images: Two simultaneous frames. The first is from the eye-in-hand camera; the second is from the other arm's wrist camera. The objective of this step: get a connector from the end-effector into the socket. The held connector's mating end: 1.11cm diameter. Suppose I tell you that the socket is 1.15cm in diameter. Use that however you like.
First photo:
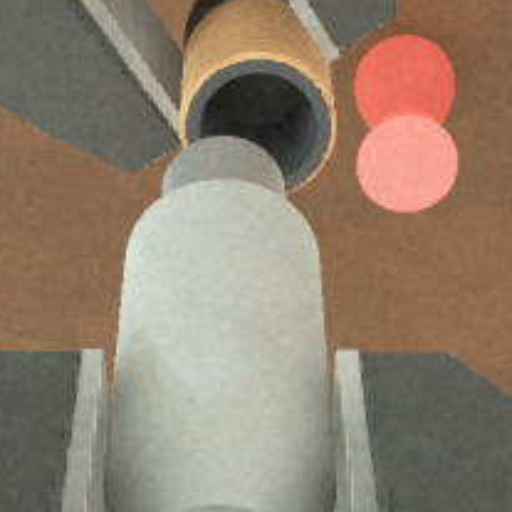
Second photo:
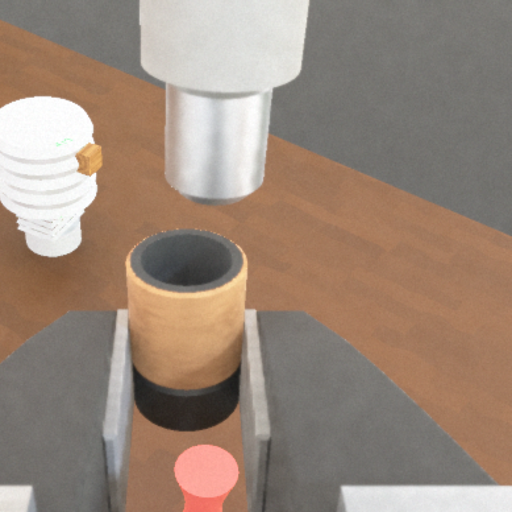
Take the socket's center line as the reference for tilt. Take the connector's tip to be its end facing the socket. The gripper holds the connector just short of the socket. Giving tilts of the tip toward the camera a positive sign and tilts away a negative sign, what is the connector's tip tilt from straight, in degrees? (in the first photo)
+3°
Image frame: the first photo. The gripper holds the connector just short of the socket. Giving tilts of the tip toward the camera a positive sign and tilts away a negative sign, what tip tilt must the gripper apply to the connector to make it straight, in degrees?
-3°
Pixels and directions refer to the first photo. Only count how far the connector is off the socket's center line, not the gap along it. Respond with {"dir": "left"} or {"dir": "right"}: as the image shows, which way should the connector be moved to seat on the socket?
{"dir": "right"}
